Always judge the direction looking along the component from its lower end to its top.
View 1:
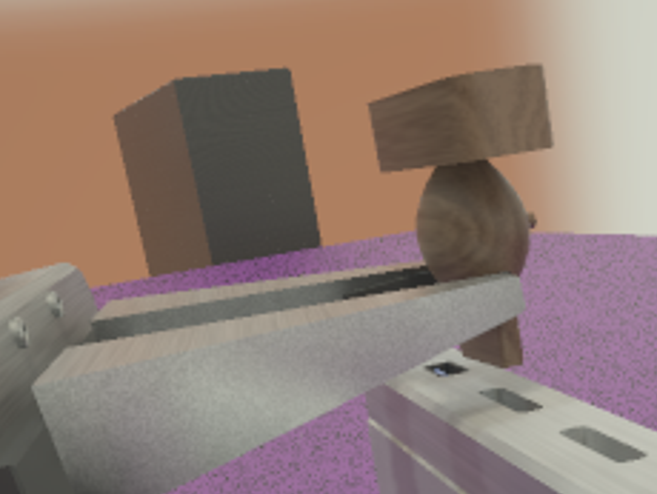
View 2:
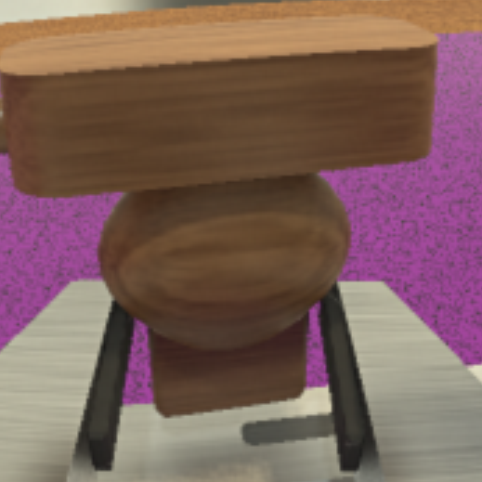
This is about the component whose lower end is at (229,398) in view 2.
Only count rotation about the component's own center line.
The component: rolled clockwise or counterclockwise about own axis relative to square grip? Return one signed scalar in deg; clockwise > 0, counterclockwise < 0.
11
